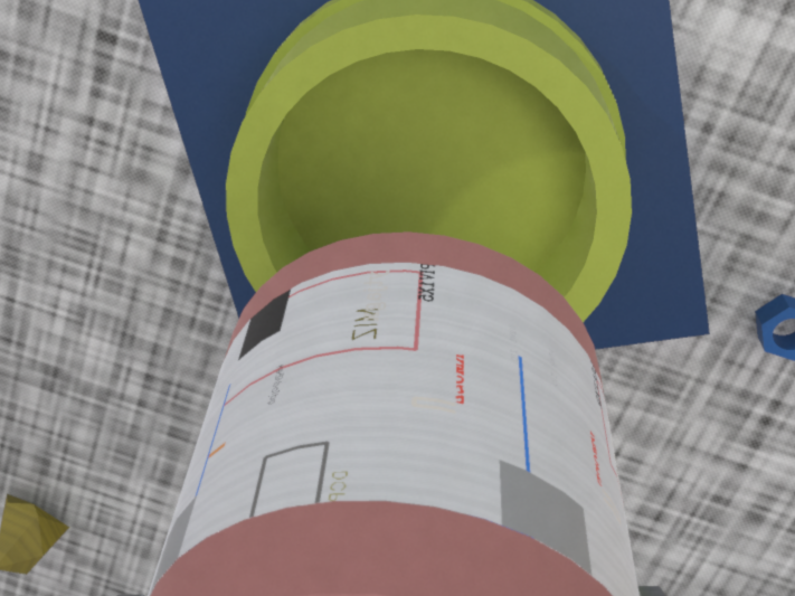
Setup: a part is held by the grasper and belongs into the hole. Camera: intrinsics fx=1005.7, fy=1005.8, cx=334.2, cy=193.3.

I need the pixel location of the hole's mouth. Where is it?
(423, 214)
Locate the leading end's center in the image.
(410, 380)
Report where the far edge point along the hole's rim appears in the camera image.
(406, 356)
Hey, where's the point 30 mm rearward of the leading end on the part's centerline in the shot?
(400, 524)
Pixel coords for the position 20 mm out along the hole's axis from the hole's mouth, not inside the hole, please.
(417, 258)
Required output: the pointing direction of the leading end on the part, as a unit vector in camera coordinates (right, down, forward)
[0.11, -0.50, 0.86]
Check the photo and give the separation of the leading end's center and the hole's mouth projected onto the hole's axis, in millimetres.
47.5 mm
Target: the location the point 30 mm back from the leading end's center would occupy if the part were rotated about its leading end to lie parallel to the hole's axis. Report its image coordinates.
(396, 505)
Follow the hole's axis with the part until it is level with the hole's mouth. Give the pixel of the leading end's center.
(424, 251)
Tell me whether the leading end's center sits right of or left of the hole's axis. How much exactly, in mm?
Right, 1.2 mm
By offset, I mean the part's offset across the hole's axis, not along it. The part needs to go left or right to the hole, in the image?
Left
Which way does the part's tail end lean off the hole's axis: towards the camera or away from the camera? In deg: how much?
Away, 7°
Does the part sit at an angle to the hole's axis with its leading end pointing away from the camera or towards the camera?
Towards
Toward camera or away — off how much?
8.3 mm away from the camera.
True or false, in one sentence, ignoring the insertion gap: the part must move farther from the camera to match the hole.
False, it must not move farther from the camera.
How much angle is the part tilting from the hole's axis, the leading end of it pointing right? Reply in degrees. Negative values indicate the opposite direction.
-1
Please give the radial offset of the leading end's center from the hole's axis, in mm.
8.4 mm
